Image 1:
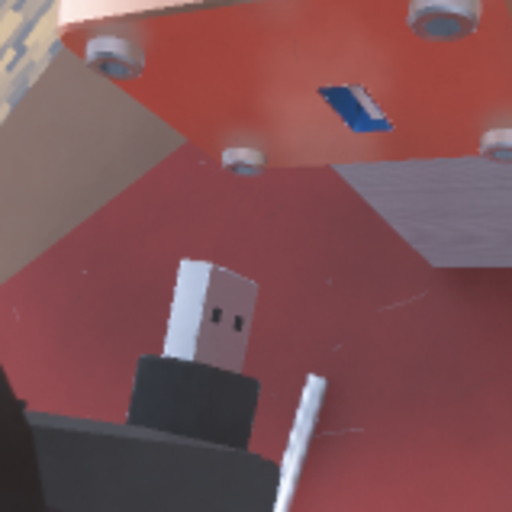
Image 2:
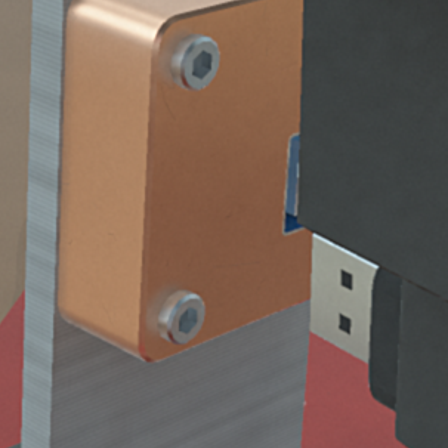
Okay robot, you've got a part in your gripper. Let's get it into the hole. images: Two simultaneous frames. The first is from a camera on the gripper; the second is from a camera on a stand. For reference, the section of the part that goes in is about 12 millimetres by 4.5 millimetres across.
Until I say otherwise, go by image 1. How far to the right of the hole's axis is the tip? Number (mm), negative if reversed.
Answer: -14

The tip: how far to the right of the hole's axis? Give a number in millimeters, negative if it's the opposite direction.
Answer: -14

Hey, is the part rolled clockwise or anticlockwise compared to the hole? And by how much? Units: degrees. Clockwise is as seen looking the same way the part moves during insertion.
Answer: 3.9° anticlockwise

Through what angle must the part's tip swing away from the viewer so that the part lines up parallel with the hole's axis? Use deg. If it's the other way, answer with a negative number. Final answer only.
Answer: 3.1

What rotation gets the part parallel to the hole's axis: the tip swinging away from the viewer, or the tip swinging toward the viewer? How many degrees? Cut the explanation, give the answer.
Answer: 3.1° away

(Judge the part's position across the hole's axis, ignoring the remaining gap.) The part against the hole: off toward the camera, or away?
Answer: away

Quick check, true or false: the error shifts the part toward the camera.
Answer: False

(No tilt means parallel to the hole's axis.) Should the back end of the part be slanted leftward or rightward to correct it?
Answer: It should be slanted rightward.

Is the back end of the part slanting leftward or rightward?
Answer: It slants leftward.

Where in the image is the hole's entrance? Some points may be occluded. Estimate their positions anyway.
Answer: (357, 109)

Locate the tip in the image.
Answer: (221, 272)

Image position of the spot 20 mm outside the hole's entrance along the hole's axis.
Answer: (336, 285)

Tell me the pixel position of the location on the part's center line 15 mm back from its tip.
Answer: (198, 390)

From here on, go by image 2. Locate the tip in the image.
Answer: (325, 276)

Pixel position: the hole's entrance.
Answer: (300, 181)

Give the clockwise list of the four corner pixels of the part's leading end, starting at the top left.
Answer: (311, 232), (342, 221), (338, 318), (308, 331)

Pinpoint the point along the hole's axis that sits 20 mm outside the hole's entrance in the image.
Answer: (431, 233)

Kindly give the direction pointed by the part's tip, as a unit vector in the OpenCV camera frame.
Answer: [-0.66, -0.30, 0.69]

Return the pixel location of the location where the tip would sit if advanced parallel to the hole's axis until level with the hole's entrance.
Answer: (206, 224)

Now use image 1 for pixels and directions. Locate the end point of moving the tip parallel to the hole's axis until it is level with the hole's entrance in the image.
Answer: (237, 124)
